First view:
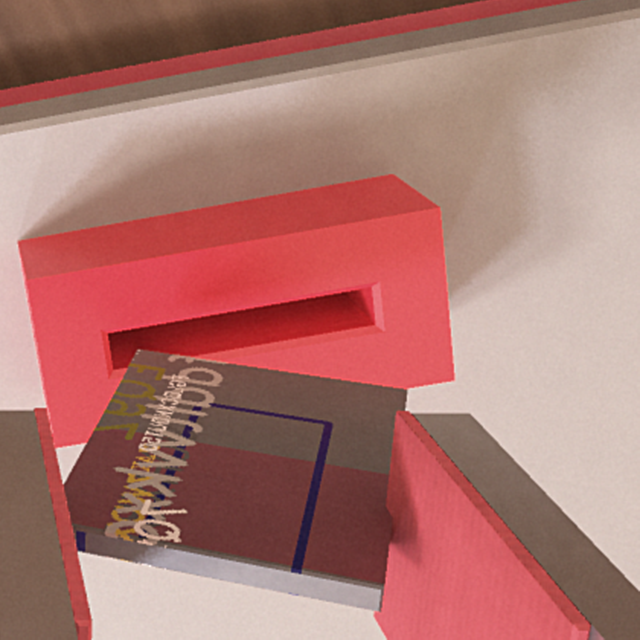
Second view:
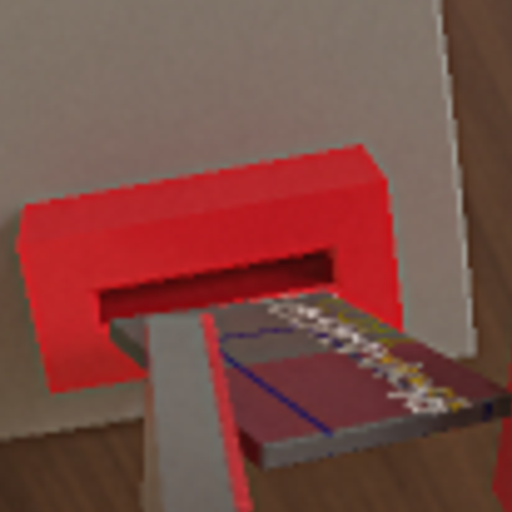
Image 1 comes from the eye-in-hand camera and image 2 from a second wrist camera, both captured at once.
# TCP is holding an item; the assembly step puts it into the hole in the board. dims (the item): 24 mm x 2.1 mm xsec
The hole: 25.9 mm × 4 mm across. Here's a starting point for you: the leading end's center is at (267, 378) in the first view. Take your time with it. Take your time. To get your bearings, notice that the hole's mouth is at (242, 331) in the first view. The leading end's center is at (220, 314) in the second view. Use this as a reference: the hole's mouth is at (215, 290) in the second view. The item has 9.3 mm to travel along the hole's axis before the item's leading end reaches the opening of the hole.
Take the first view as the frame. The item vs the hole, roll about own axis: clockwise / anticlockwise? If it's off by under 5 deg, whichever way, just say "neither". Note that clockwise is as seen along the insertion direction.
clockwise
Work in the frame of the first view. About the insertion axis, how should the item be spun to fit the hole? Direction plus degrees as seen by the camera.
CCW 10.9°
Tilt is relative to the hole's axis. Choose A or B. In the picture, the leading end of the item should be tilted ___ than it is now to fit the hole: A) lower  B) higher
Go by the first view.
A
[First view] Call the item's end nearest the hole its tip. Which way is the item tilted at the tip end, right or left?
Right
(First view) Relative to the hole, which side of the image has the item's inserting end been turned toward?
Right
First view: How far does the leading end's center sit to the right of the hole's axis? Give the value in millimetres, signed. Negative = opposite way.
+0.3
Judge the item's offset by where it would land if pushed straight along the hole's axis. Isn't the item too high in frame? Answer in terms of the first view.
No
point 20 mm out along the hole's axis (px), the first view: (295, 412)
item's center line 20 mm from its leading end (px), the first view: (232, 484)
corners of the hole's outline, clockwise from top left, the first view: (108, 335), (373, 288), (377, 327), (114, 372)
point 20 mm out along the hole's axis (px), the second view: (233, 370)
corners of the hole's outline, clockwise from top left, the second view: (93, 294), (331, 251), (336, 285), (100, 327)
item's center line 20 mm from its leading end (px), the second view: (321, 381)
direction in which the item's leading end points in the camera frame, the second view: [-0.35, -0.19, 0.92]
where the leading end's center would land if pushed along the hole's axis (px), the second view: (213, 280)
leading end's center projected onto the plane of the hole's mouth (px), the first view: (245, 342)
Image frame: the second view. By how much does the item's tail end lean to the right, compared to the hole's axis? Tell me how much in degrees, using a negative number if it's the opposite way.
+21.2
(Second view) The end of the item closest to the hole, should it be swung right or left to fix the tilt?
It should be swung right.
